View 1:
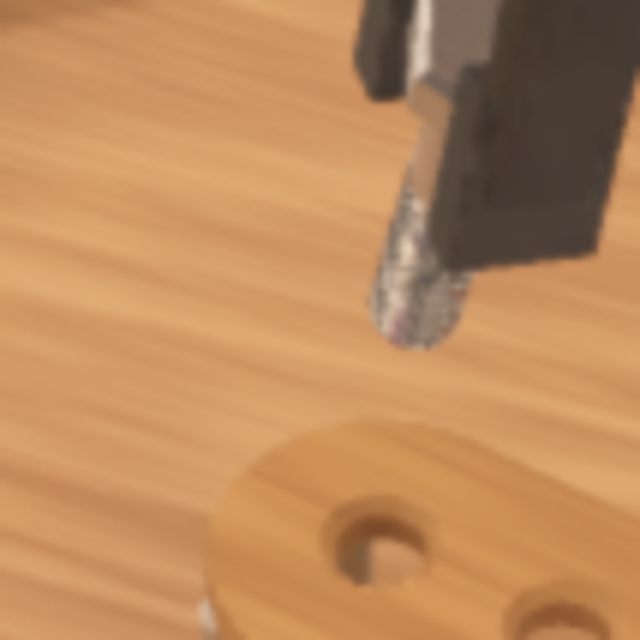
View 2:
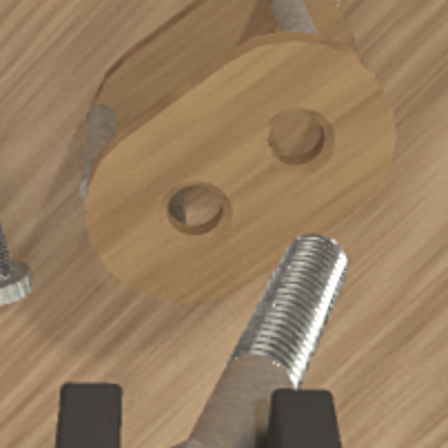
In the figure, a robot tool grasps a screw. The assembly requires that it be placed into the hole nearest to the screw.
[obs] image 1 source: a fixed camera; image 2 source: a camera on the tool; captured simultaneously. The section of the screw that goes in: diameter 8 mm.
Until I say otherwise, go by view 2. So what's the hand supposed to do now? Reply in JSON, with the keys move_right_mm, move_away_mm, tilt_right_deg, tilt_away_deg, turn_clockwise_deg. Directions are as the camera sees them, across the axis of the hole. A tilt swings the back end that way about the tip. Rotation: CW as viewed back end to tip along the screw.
{"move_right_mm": 2.0, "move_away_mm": -1.7, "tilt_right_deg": 20, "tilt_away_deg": 7, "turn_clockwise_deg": 0}
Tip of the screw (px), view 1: [414, 309]
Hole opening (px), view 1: [381, 541]
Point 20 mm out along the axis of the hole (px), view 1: [382, 385]
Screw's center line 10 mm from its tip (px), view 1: [429, 261]
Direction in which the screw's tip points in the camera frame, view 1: [-0.12, 0.43, 0.90]
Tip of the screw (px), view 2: [316, 261]
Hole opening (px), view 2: [297, 142]
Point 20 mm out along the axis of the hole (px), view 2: [317, 206]
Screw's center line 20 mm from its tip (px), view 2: [276, 348]
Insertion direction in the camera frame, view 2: [-0.03, -0.33, 0.94]
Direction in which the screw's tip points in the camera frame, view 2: [0.33, -0.30, 0.90]
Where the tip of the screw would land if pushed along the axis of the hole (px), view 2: [287, 156]
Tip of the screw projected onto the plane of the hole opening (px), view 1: [410, 546]
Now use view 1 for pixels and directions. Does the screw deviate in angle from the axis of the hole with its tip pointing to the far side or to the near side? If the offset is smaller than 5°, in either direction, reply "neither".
Far side
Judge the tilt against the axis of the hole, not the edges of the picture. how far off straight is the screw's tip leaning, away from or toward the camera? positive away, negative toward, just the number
+20°
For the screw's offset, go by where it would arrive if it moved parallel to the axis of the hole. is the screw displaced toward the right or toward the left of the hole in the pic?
toward the right
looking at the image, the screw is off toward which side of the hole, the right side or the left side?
the right side
